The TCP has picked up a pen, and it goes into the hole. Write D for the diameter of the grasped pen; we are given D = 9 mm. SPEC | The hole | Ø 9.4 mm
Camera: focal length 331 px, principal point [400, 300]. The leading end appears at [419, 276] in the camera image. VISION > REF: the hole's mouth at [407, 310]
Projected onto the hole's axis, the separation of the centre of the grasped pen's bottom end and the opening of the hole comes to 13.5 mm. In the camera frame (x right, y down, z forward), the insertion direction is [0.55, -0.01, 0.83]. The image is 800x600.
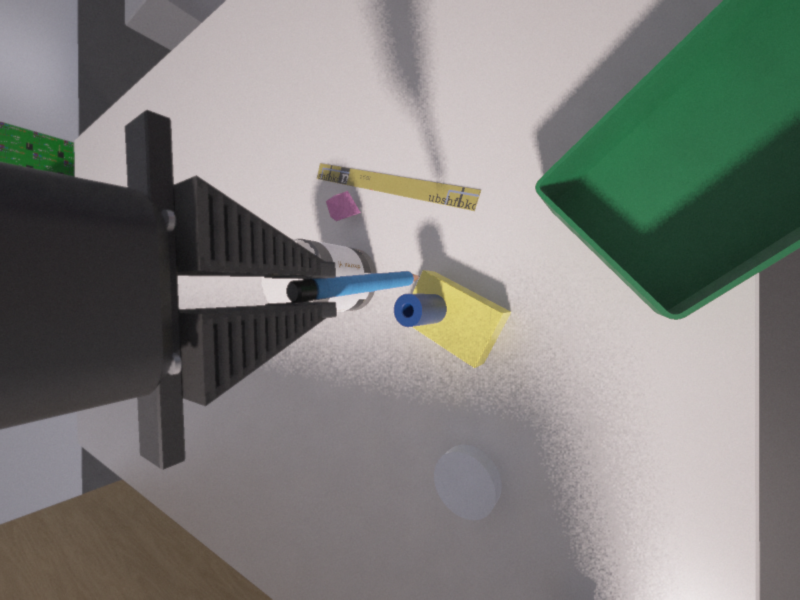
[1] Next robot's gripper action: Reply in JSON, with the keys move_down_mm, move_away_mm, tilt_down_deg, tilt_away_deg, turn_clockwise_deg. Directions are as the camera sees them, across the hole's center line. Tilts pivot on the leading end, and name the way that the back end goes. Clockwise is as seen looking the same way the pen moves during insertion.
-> {"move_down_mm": 22.1, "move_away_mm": 17.1, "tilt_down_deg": -6, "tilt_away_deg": 0, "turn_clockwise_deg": 0}
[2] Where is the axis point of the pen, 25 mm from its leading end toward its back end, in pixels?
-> [397, 279]
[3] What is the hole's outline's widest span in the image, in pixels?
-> 14
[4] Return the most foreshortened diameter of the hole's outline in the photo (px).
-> 11
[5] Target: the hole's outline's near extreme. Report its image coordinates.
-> [413, 310]
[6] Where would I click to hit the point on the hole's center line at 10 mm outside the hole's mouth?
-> [399, 310]
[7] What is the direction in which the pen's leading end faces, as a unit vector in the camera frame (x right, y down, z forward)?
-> [0.55, -0.12, 0.83]
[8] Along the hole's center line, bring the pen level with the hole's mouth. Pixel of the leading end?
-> [429, 277]
